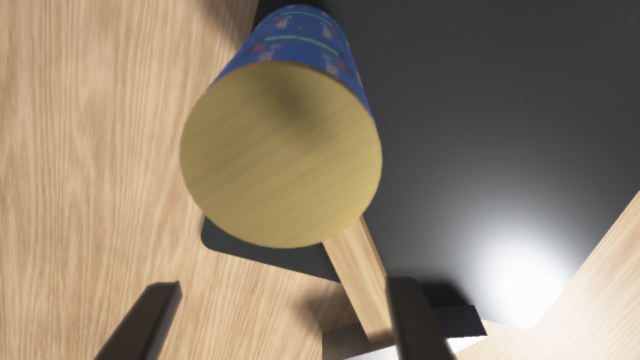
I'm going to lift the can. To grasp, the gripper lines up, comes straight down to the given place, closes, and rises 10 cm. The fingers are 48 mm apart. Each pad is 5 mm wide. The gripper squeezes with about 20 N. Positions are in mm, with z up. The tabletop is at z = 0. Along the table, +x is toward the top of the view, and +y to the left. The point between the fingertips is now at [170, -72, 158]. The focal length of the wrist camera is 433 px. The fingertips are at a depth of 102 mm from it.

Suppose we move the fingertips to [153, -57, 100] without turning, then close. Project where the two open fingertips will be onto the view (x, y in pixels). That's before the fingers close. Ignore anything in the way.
[190, 217] and [319, 213]

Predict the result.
The fingers miss it, and close on air.

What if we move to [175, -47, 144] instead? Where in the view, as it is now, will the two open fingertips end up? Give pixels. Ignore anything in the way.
[97, 239] and [282, 235]
